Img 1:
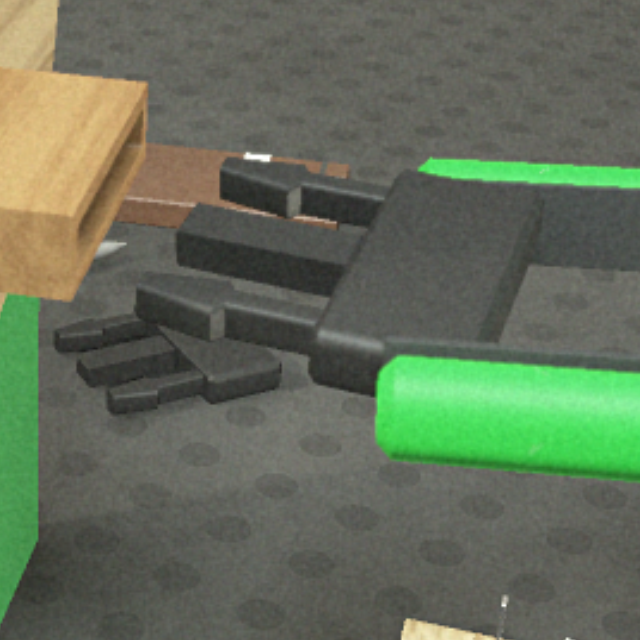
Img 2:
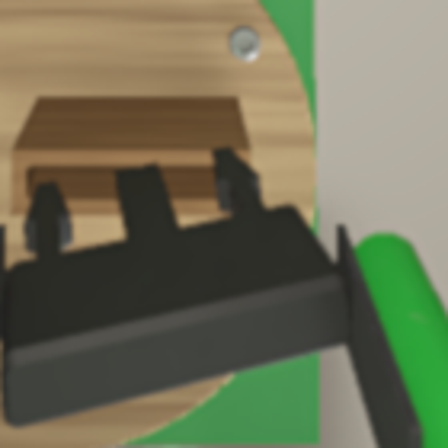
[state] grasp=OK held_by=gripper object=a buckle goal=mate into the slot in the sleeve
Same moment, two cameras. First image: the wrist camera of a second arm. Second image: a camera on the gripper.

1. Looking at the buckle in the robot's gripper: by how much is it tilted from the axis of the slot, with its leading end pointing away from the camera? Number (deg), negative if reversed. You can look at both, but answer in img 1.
9

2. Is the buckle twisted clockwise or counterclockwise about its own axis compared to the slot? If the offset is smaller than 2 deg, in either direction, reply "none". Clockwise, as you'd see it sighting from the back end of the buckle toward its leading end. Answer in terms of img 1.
counterclockwise

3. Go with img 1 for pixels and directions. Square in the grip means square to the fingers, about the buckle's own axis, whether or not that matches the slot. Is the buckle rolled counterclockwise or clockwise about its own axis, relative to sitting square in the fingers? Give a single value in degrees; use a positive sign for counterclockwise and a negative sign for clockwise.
6

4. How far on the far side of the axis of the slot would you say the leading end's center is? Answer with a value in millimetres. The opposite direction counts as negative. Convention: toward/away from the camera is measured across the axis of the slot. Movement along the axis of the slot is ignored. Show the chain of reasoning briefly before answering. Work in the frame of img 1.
Img 1: leading end at (185, 233), slot at (112, 184)
Img 2: leading end at (137, 180), slot at (131, 182)
Let g be the gap along the axis, d the offset away from img 1's camera, and s the offset downward in img 1
s ≈ 5.1 mm
In img 1 it looks 10.0 mm out along the axis: 0.98 g + 0.19 d = 10.0
In img 2 it looks 0.9 mm across the axis (right is positive): -0.94 d + 0.34 s = 0.9
Solving: g = 10.0 mm, d = 0.9 mm
So: 0.9

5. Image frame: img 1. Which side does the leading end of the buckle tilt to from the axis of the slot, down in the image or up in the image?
up

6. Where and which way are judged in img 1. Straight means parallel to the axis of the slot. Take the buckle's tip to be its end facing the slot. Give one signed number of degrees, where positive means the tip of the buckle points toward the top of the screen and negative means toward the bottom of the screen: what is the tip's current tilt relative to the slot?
4
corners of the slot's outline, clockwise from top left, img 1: (143, 107), (142, 148), (76, 272), (77, 226)
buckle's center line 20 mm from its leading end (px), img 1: (335, 264)
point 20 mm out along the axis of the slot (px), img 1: (265, 202)
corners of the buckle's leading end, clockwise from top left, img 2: (34, 184), (232, 145), (235, 176), (37, 217)
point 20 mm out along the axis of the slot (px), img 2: (124, 244)
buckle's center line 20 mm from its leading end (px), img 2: (155, 246)
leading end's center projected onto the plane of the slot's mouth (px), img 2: (139, 153)
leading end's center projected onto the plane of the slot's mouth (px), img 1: (108, 223)

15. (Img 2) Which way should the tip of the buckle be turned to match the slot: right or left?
Right

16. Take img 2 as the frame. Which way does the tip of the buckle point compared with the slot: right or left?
Left
